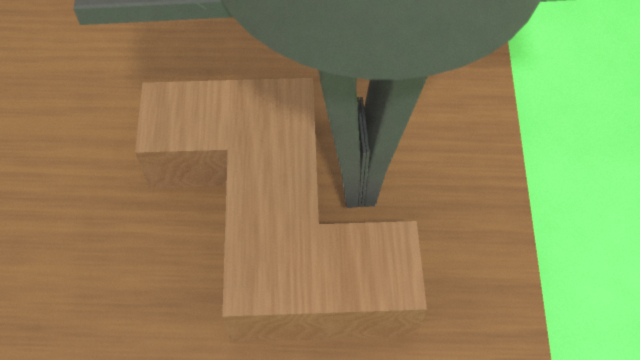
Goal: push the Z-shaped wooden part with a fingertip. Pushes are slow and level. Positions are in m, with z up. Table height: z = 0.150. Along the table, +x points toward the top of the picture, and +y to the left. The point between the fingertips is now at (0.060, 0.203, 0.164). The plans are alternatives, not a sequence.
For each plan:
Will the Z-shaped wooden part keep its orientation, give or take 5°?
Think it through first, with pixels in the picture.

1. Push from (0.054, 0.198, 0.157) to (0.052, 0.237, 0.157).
Center of mass: (273, 203)
Path: (373, 206) to (258, 210)
The line of the push goes through the center of mass.
That leaves almost no lever to turn it.
Answer: Yes.

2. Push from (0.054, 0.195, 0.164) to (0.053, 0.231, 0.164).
Center of mass: (273, 203)
Path: (382, 195) to (276, 198)
Looking along the push, its line passes 0.001 m right of the center of mass.
That leaves almost no lever to turn it.
Answer: Yes.

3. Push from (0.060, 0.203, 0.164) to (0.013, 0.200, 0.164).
Center of mass: (273, 203)
Path: (358, 180) to (372, 310)
Looking along the push, its line passes 0.029 m left of the center of mass.
Pushing on the left turns it clockwise.
Answer: No.

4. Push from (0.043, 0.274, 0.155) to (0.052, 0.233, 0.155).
Center of mass: (273, 203)
Path: (150, 236) to (272, 212)
The line of the push goes through the center of mass.
That leaves almost no lever to turn it.
Answer: Yes.

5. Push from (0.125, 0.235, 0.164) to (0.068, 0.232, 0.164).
Center of mass: (273, 203)
Path: (272, 35) to (272, 161)
The line of the push goes through the center of mass.
That leaves almost no lever to turn it.
Answer: Yes.
